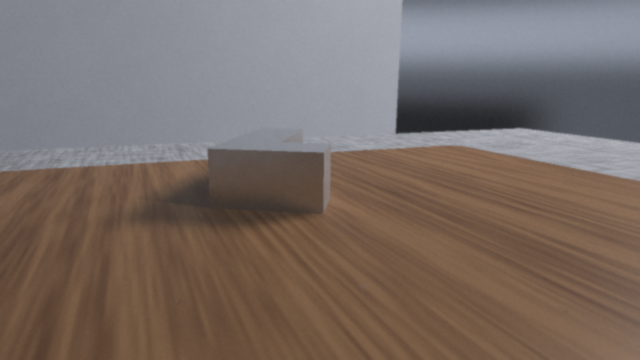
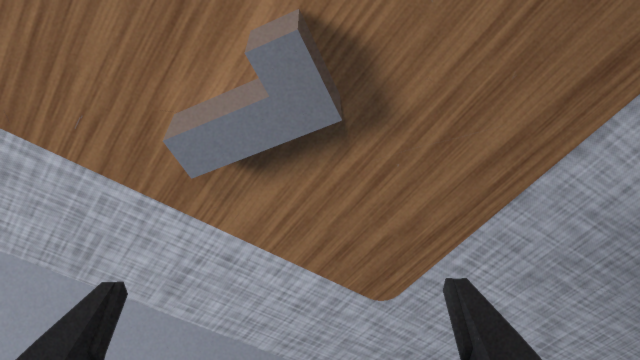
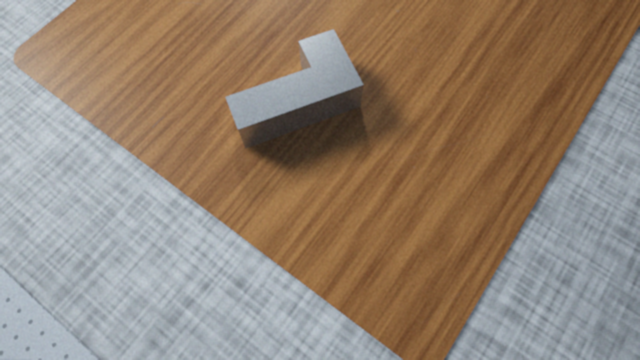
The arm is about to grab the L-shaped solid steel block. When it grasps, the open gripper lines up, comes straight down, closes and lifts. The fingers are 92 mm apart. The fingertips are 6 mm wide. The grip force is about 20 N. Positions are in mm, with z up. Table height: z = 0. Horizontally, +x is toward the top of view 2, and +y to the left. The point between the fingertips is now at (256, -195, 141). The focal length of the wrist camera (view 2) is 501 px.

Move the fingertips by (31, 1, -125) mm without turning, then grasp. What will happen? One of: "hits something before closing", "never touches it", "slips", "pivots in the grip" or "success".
slips

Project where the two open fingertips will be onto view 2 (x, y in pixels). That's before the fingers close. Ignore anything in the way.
(189, 25) and (394, 23)

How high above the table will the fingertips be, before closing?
16 mm

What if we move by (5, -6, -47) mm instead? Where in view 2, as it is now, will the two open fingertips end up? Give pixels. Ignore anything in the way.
(179, 175) and (436, 173)
